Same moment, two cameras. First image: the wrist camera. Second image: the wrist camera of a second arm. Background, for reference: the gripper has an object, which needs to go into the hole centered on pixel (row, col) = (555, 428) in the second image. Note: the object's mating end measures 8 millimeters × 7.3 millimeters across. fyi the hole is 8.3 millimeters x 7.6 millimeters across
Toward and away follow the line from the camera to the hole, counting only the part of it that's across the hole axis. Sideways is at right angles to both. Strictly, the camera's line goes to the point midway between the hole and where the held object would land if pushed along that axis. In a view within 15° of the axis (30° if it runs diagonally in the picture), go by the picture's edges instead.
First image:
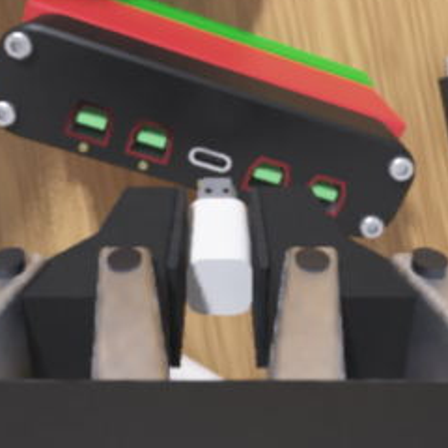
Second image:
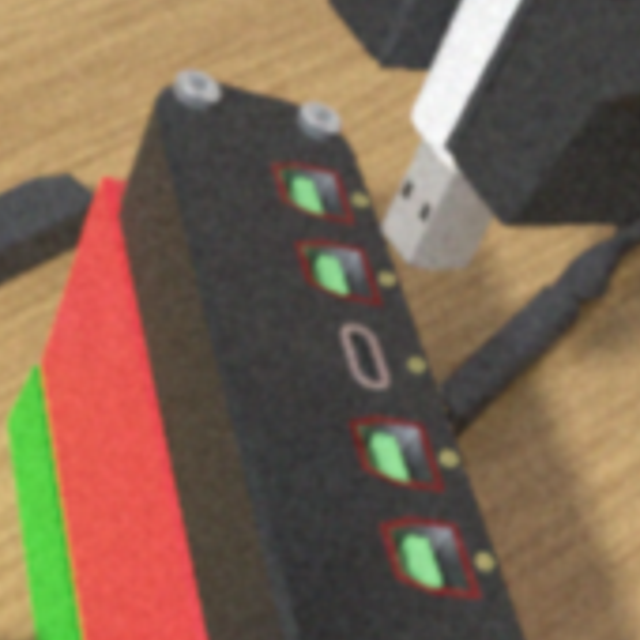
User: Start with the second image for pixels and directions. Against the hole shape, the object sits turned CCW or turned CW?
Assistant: CCW

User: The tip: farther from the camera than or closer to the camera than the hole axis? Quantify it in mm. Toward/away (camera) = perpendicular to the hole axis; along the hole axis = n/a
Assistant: farther, 26 mm

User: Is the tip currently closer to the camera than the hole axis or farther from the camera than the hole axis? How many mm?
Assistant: farther, 26 mm
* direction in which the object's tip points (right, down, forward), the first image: [-0.02, -0.29, 0.96]
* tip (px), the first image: [216, 193]
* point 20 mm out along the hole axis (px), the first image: [65, 160]
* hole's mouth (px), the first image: [90, 122]
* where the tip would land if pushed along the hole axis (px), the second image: [365, 345]
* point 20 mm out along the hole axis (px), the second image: [526, 411]
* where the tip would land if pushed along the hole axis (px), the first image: [216, 164]
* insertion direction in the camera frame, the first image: [0.00, -0.32, 0.95]
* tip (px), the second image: [420, 245]

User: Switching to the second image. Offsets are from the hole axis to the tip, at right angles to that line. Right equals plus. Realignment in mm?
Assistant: 17 mm
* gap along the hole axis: 14 mm
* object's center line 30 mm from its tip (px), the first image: [219, 286]
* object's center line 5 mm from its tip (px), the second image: [440, 205]

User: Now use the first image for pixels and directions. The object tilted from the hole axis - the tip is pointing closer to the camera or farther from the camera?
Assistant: farther
